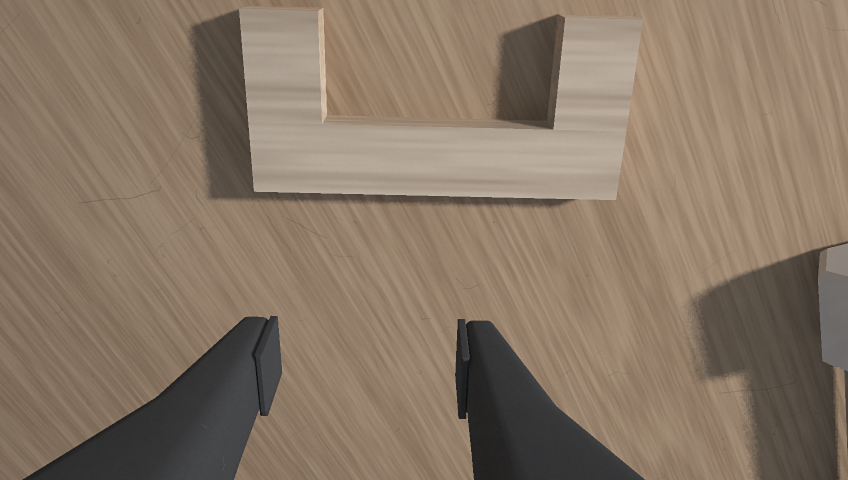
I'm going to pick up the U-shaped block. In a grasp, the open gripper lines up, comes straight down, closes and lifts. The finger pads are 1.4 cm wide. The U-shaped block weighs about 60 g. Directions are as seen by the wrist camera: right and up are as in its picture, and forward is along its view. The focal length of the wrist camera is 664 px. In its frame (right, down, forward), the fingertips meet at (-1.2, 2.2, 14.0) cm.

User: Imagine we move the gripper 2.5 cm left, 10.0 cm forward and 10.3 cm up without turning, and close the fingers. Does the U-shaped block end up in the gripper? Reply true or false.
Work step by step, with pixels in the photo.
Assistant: Open fingertips: (269, 14) and (372, 16)
Their height above the table: 2.0 cm
Way in: clear.
Between the pads: nothing. They close 0.5 cm short of it.
Answer: false

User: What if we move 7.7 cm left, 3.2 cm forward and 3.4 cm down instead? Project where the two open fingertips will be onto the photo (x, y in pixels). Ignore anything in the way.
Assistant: (6, 457) and (150, 459)

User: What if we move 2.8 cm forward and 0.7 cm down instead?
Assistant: (304, 352) and (450, 355)

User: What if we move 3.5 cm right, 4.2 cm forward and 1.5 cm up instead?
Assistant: (441, 265) and (576, 267)

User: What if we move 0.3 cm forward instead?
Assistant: (283, 342) and (455, 344)

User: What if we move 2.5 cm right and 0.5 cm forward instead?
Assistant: (399, 341) and (569, 344)

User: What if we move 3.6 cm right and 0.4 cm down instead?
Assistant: (453, 363) and (628, 365)
